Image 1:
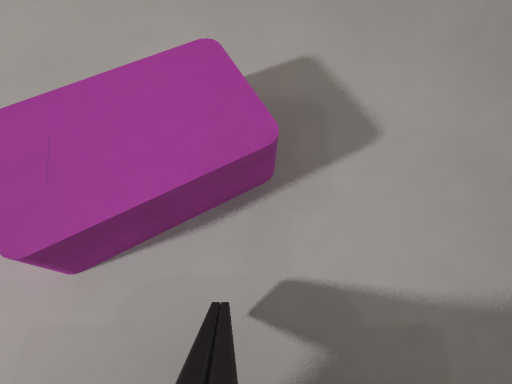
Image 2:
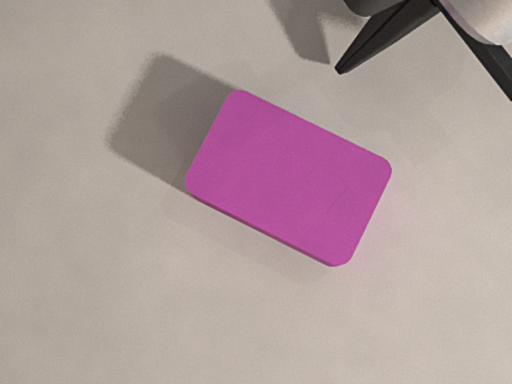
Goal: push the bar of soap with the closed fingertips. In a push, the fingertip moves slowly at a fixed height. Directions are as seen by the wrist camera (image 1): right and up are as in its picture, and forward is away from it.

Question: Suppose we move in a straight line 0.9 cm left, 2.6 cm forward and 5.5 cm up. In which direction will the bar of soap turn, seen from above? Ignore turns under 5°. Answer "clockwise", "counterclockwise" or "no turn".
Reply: counterclockwise
